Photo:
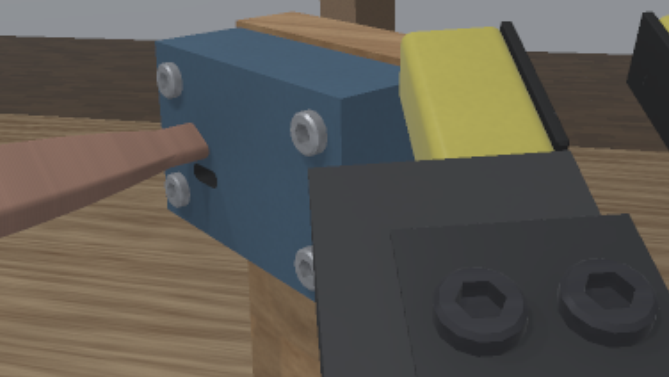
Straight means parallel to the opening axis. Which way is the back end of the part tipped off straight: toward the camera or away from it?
The back end is tipped away from the camera.
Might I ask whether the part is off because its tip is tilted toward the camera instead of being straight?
Yes
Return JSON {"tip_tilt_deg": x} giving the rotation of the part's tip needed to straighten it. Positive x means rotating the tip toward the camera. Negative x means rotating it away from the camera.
{"tip_tilt_deg": -2.8}
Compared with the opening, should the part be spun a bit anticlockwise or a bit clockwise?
anticlockwise
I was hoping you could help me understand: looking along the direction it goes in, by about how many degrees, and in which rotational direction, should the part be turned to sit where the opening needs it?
28.3° counterclockwise
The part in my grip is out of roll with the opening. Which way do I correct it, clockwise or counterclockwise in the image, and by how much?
Counterclockwise, by 28.3°.
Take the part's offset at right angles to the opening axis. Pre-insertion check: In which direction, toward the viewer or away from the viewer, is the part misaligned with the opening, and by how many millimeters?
Toward the viewer, 1.5 mm
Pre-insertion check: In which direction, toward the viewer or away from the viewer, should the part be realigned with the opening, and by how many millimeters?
Away from the viewer, 1.5 mm
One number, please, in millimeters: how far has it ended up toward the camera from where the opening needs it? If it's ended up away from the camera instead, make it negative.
+1.5 mm
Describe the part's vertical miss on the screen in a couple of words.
Too far up
